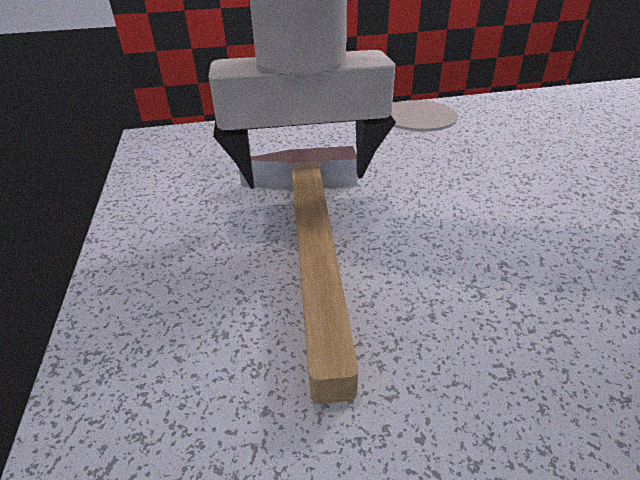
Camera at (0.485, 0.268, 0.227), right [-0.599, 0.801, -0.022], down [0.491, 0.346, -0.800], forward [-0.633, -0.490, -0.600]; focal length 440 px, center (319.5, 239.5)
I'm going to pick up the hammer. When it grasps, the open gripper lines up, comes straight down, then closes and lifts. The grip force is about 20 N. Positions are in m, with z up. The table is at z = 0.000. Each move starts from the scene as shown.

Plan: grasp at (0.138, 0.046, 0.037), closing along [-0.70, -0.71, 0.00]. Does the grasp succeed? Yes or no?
No

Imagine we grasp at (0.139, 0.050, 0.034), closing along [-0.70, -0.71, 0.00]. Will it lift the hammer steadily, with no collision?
No.
